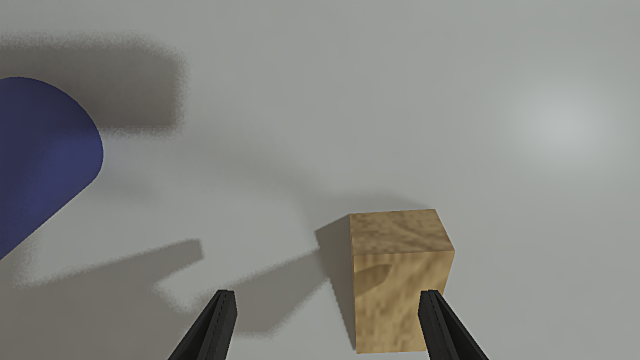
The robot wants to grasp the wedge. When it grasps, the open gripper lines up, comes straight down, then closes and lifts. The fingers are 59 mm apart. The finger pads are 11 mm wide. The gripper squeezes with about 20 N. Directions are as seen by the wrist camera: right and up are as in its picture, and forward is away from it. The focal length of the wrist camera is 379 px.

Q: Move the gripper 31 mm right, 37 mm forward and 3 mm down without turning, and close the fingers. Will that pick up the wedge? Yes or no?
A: Yes

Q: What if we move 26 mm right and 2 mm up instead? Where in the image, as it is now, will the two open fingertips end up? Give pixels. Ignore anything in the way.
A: (317, 294) and (500, 294)

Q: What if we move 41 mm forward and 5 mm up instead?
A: (256, 258) and (393, 258)

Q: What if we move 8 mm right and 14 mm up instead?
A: (260, 259) and (443, 258)
